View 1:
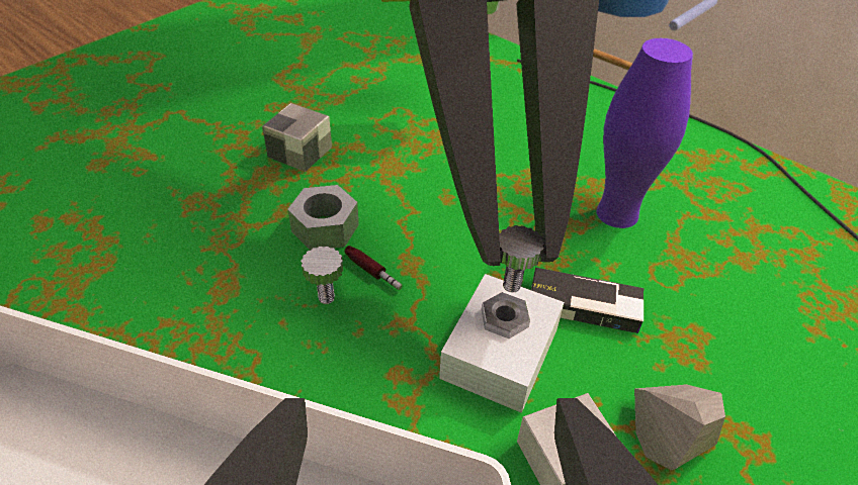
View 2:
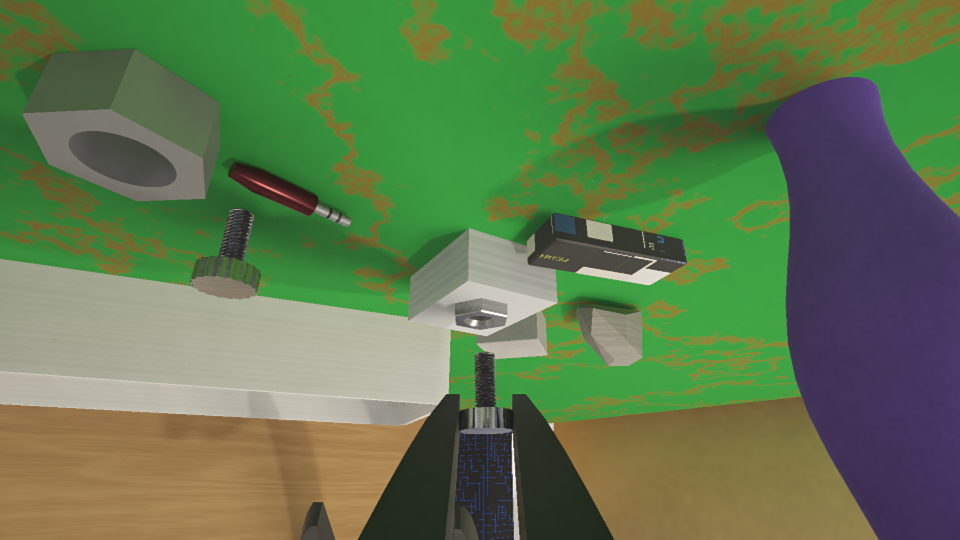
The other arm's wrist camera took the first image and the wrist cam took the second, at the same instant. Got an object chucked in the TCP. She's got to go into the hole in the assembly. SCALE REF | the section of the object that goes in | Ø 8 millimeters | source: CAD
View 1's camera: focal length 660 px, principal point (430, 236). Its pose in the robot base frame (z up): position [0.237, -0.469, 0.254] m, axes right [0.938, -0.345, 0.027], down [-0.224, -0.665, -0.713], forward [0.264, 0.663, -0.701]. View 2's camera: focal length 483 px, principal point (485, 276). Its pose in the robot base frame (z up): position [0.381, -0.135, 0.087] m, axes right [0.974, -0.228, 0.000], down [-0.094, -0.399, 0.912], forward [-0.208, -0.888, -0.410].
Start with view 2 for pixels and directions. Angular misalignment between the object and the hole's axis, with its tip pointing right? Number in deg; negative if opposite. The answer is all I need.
-1
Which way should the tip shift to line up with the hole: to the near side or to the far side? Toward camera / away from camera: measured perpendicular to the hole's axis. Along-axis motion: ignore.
Far side
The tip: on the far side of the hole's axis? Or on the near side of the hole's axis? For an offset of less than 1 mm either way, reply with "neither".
Near side
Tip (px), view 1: (511, 286)
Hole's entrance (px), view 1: (506, 310)
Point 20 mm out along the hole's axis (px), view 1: (511, 281)
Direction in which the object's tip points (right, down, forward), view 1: [-0.05, 0.71, 0.70]
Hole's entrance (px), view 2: (480, 321)
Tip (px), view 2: (484, 354)
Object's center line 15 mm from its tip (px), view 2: (485, 395)
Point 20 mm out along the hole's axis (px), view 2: (480, 372)
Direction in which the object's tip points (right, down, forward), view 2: [-0.02, -0.91, 0.41]
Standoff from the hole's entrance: 13.7 mm
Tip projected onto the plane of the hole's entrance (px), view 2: (484, 319)
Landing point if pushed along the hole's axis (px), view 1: (508, 306)
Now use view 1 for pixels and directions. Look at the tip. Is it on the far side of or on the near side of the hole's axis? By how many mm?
2.7 mm to the far side
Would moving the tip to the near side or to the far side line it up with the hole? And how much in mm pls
2.7 mm to the near side
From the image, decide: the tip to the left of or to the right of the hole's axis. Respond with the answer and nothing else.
Right
